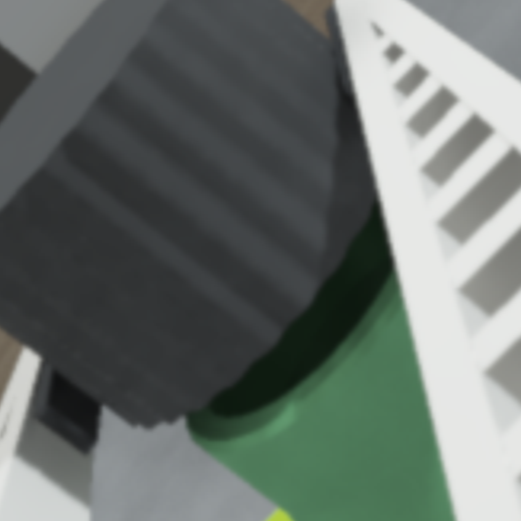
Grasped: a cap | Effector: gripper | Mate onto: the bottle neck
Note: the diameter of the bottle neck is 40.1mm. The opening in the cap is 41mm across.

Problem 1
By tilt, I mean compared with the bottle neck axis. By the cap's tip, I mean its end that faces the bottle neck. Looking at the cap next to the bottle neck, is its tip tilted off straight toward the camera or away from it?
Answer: Its tip is tilted off toward the camera.

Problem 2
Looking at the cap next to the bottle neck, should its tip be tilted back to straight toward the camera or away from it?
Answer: Its tip should be tilted back away from the camera.

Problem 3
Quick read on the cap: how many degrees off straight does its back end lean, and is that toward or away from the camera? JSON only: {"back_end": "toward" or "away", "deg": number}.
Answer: {"back_end": "away", "deg": 3}

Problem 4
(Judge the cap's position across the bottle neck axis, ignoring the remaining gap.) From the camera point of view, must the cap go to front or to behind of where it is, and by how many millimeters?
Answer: To front, 4.2 mm

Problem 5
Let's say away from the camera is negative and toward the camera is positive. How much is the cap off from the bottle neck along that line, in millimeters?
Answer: -4.2 mm

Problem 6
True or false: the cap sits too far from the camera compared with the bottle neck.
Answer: True
